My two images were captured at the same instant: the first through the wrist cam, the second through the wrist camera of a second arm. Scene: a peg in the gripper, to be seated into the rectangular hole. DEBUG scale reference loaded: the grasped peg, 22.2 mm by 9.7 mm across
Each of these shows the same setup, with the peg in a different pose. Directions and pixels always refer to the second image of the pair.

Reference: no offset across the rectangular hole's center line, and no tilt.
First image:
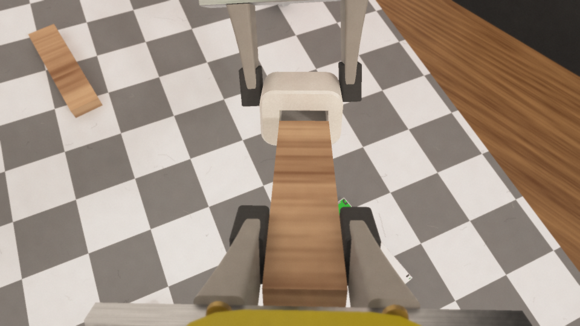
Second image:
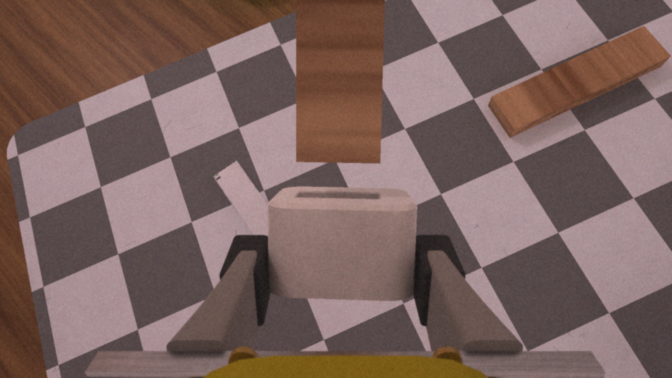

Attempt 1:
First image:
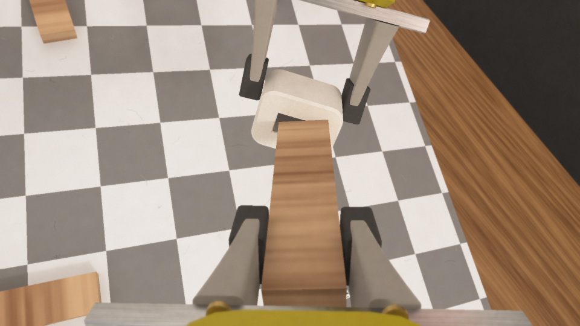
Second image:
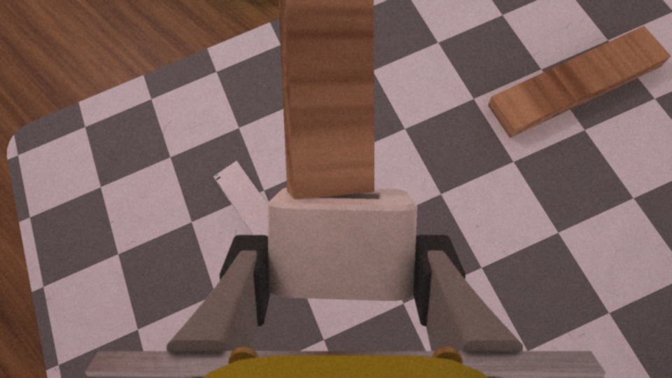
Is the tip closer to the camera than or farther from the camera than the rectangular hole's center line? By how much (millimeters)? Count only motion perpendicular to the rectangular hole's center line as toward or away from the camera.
closer, 0.7 mm
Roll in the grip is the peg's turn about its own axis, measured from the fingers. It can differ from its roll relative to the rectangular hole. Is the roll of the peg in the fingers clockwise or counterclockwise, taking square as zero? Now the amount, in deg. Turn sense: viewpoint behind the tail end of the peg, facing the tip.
counterclockwise, 3°
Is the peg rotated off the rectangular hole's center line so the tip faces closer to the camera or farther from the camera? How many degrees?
farther, 3°
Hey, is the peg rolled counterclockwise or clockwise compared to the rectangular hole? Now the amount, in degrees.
counterclockwise, 20°
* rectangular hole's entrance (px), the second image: (338, 194)

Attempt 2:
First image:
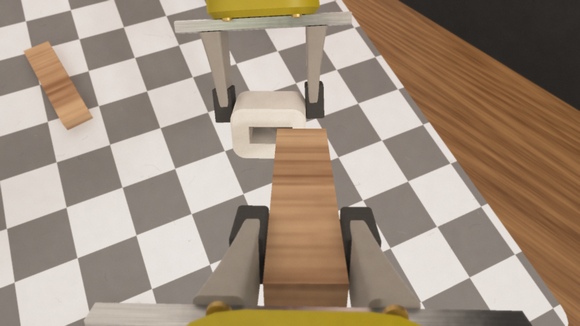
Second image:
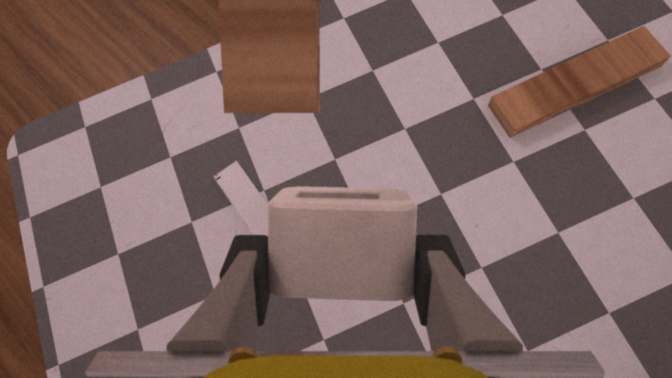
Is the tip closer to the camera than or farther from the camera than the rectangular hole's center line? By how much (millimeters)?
closer, 9.6 mm
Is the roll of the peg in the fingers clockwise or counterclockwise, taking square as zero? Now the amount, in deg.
0°
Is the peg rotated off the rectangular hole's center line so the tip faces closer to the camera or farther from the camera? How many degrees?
farther, 3°
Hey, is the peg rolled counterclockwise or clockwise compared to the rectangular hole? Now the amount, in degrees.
0°
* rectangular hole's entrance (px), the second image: (338, 194)
